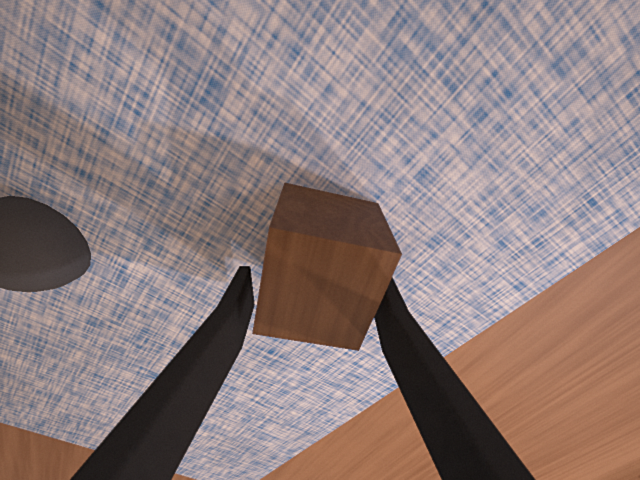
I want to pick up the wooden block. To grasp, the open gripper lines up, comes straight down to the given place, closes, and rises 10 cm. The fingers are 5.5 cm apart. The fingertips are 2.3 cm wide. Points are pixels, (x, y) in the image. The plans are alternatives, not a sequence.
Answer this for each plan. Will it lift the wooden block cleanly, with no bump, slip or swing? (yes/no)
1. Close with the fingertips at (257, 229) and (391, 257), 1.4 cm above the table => yes
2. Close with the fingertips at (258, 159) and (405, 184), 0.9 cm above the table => no
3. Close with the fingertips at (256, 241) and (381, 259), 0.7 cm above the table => yes
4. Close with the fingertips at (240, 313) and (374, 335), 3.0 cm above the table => yes
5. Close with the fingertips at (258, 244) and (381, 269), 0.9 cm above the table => yes
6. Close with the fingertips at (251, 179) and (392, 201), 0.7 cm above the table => yes
